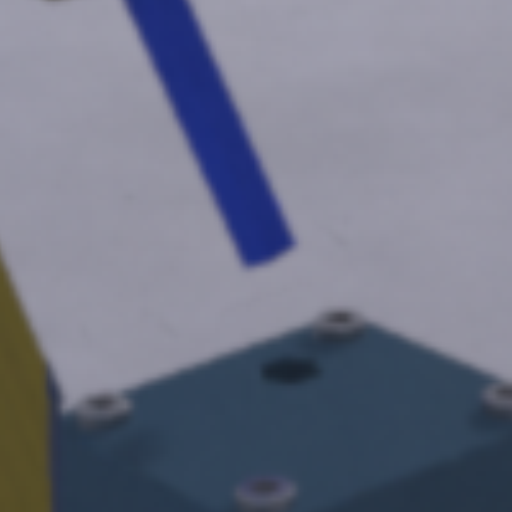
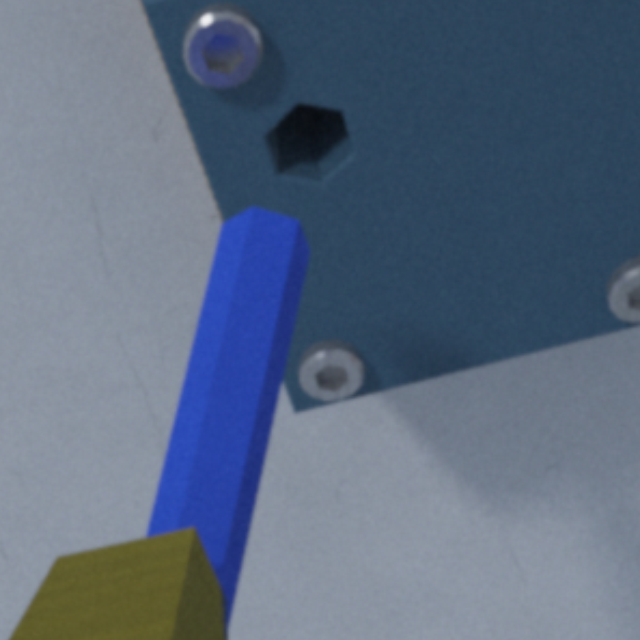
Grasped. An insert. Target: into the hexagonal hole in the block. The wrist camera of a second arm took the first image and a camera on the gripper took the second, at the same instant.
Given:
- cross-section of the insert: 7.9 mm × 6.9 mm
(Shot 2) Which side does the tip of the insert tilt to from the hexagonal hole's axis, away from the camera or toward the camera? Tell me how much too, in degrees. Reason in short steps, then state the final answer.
Tip at (266, 237)
20 mm back along its center line: (219, 441)
If it were straight, that would be at (271, 391)
The difference has a component of 58.5 px away from the camera
At about 9.82 px/mm, that's 58.5 / 9.82 = 6.0 mm
Its back end leans asin(6.0 / 20) = 17° that way, so its tip points toward the camera
Final answer: 17 degrees toward
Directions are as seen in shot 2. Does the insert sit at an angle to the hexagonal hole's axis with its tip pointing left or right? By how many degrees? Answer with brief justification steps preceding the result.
Tip at (266, 237)
20 mm back along its center line: (219, 441)
If it were straight, that would be at (271, 391)
The difference has a component of 57.5 px left
At about 12.77 px/mm, that's 57.5 / 12.77 = 4.5 mm
Its back end leans asin(4.5 / 20) = 13° that way, so its tip points right
Final answer: 13 degrees right
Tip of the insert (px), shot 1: (269, 253)
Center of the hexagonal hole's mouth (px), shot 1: (289, 370)
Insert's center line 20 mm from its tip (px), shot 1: (201, 101)
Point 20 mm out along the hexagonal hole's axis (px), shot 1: (283, 212)
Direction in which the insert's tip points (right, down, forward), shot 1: [0.42, 0.80, 0.43]
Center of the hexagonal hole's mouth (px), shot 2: (310, 145)
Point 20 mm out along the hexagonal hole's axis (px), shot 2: (319, 277)
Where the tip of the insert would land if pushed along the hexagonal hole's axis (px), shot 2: (263, 150)
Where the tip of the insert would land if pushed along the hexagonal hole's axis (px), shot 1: (274, 358)
